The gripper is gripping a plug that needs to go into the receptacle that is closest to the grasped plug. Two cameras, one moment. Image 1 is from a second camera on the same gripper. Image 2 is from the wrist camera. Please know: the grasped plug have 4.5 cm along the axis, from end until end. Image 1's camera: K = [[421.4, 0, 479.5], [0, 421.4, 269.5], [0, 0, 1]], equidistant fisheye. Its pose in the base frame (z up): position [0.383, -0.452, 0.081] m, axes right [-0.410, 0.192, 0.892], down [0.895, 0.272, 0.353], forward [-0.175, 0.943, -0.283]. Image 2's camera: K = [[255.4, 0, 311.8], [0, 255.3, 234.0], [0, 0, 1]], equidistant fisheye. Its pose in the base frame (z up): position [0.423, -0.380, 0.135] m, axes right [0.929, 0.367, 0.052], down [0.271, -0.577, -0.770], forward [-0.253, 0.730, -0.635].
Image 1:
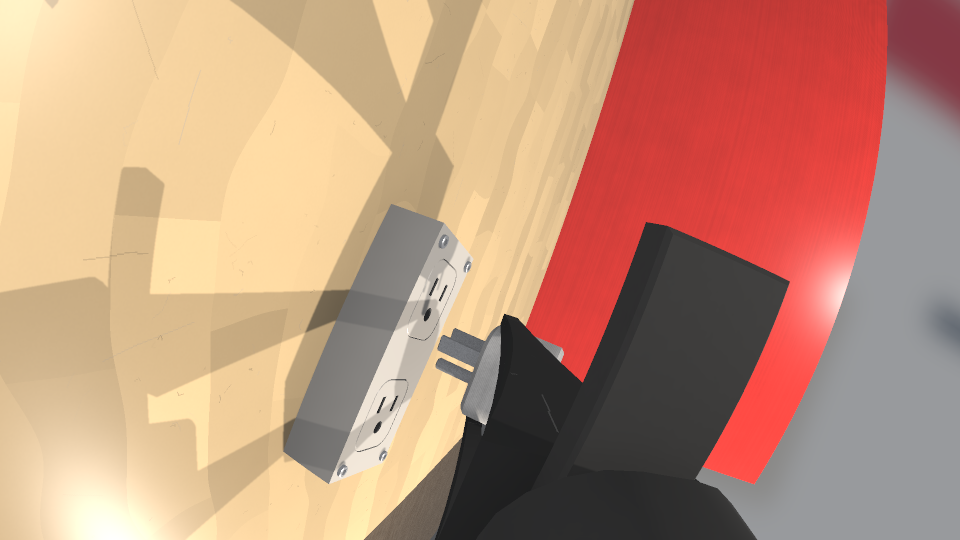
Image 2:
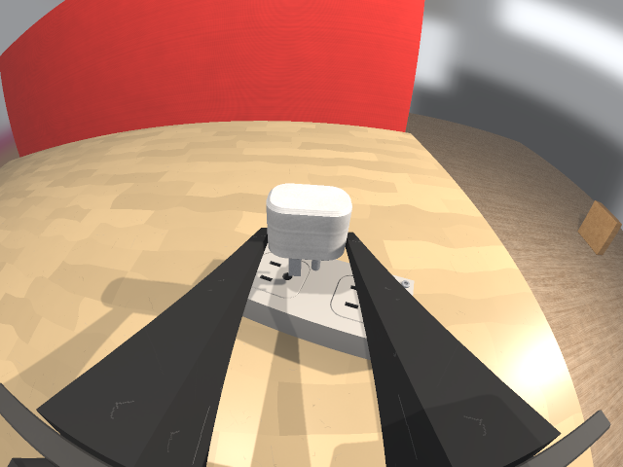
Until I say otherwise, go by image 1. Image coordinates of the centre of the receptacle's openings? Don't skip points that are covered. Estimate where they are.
[433, 301]
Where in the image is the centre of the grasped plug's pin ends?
[441, 349]
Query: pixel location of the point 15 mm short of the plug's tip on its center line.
[475, 365]
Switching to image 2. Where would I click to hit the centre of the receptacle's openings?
[278, 273]
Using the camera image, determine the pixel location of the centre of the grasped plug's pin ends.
[304, 267]
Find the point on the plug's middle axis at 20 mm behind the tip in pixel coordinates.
[306, 239]
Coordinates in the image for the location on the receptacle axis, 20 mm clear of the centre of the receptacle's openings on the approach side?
[277, 248]
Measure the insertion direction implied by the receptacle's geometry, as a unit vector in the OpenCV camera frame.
[-0.05, 0.77, 0.64]
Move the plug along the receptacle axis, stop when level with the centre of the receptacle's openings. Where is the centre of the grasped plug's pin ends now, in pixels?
[304, 281]
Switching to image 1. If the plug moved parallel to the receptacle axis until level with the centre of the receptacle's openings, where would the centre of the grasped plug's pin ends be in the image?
[417, 338]
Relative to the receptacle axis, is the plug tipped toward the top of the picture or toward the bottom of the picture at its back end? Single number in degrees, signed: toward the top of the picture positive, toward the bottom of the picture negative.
-0.1
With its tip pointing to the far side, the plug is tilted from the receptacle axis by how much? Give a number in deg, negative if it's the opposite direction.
-2.1
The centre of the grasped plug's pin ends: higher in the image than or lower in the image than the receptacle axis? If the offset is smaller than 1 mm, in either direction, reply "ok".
lower
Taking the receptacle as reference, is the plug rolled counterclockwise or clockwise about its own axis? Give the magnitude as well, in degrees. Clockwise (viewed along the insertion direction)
18.8° counterclockwise
